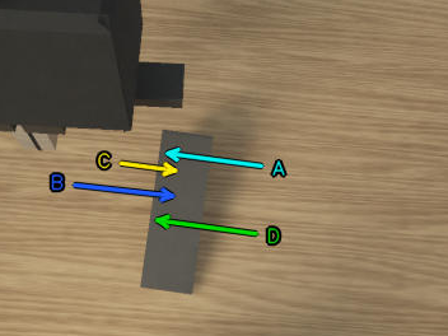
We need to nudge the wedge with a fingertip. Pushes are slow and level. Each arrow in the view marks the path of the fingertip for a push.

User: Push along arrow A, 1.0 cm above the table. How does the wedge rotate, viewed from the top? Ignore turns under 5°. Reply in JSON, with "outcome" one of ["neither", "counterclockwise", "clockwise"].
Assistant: {"outcome": "counterclockwise"}
